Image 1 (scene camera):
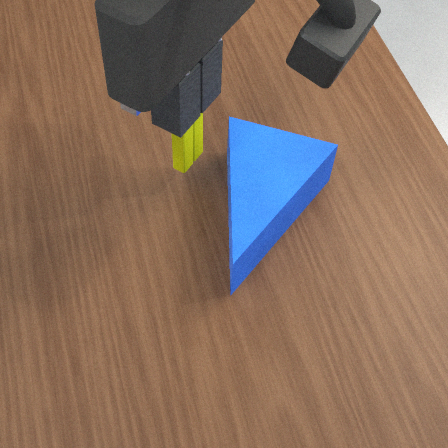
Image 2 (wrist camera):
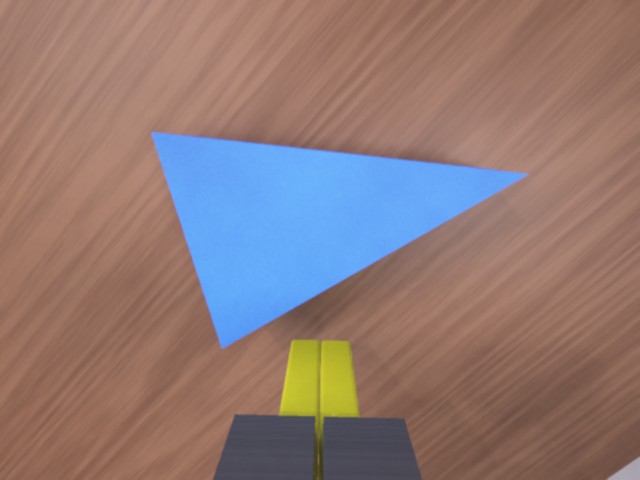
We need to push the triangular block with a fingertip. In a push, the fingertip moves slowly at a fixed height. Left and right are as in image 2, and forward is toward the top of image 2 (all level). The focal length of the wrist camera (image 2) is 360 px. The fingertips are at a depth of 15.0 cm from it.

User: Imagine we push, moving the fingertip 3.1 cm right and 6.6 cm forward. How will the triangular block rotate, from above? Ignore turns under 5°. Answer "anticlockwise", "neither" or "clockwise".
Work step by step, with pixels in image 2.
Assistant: The push goes from [320, 349] to [404, 191].
In image 2, it goes mostly up.
The center of mass is at [301, 214].
The push's line passes right of the center of mass.
Pushing up, right of the center of mass, turns it counterclockwise.
Answer: anticlockwise
